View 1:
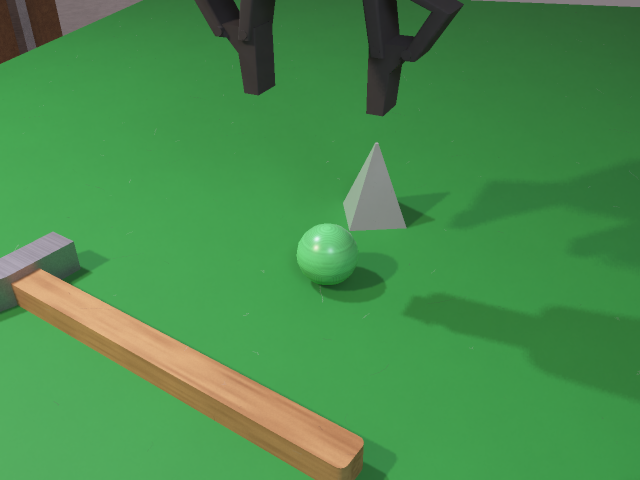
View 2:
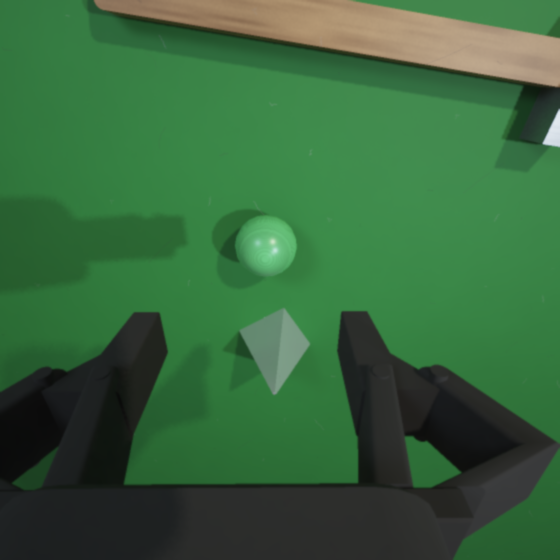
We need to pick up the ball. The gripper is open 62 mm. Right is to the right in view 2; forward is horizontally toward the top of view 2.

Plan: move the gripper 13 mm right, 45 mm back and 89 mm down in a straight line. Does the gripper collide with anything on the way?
No
